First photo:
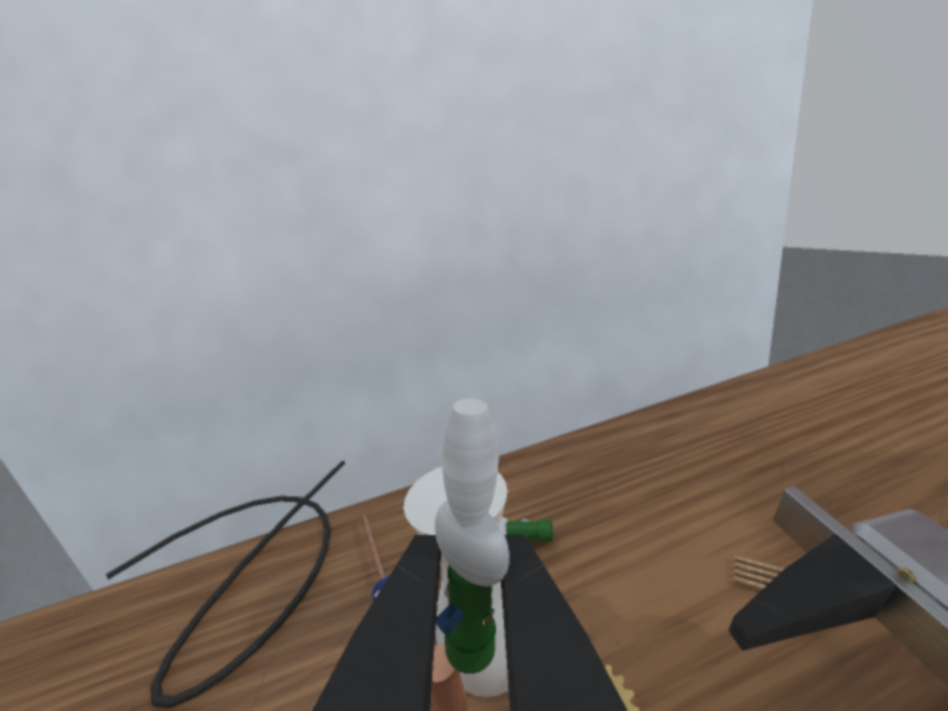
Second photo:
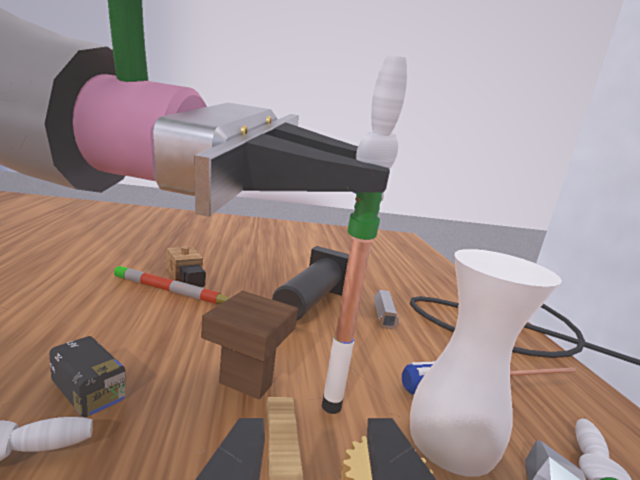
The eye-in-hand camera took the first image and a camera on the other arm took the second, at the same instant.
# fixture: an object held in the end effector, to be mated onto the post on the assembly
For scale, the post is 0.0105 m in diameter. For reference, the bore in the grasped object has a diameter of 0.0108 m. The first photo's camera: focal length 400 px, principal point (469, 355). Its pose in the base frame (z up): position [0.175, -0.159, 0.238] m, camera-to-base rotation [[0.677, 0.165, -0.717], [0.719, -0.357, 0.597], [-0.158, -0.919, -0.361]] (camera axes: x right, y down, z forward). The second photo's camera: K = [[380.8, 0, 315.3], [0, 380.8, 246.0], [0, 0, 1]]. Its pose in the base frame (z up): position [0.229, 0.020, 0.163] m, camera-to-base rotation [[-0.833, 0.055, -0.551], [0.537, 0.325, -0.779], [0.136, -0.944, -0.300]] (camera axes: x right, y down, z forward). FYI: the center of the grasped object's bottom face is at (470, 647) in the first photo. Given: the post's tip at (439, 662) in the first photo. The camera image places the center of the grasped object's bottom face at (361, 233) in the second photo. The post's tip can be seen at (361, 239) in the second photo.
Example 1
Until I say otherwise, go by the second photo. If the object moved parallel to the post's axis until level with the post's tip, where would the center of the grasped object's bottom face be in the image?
(359, 244)
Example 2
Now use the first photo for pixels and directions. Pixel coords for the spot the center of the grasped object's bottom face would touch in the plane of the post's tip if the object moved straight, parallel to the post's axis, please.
(473, 660)
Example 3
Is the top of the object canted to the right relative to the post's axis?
yes
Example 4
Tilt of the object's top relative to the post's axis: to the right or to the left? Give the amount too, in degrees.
9° right
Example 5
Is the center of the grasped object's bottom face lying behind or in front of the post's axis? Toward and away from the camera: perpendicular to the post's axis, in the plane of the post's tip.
in front
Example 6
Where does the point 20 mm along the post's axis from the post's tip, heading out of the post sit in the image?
(426, 617)
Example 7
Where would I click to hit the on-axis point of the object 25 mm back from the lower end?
(470, 585)
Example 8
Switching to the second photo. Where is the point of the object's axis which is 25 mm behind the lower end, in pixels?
(371, 185)
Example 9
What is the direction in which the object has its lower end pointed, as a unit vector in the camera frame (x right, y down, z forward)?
[-0.12, 0.89, 0.45]
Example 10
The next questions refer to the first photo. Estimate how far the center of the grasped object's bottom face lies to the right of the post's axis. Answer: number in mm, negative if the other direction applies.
10
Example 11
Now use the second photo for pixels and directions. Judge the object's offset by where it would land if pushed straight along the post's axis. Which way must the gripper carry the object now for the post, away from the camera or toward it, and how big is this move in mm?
Away from the camera, 10 mm.
